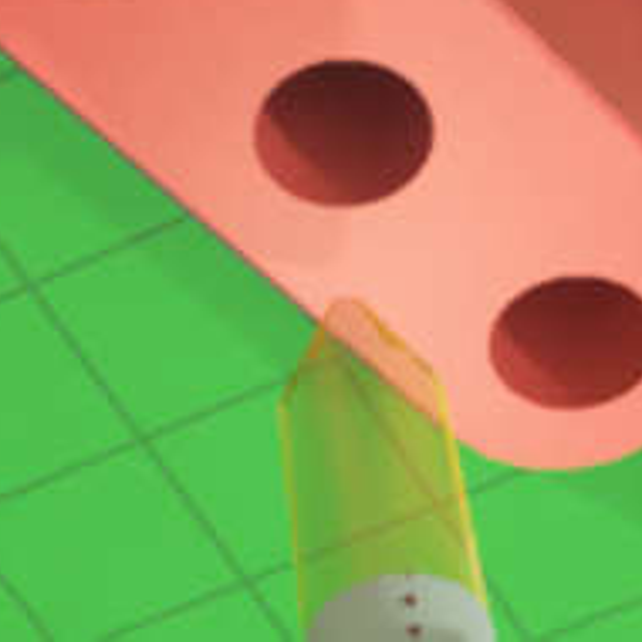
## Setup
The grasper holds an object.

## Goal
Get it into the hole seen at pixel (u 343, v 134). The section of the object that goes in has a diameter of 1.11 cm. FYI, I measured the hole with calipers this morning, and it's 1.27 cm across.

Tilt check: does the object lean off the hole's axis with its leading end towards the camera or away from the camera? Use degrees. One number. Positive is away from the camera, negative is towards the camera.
1

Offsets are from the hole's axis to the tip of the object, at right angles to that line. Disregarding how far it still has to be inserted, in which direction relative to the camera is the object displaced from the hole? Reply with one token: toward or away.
away

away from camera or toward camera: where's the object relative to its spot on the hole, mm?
away from camera, 12 mm

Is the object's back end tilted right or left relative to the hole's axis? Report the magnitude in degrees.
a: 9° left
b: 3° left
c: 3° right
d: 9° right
c
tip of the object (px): [347, 311]
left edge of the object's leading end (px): [327, 313]
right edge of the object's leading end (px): [367, 310]
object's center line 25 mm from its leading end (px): [388, 580]
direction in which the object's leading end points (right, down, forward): [-0.06, -0.43, 0.90]

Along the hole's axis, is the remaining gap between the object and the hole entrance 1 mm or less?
no
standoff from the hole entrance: 0.004 m
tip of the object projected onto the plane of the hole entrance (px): [344, 275]
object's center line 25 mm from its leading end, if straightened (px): [366, 585]
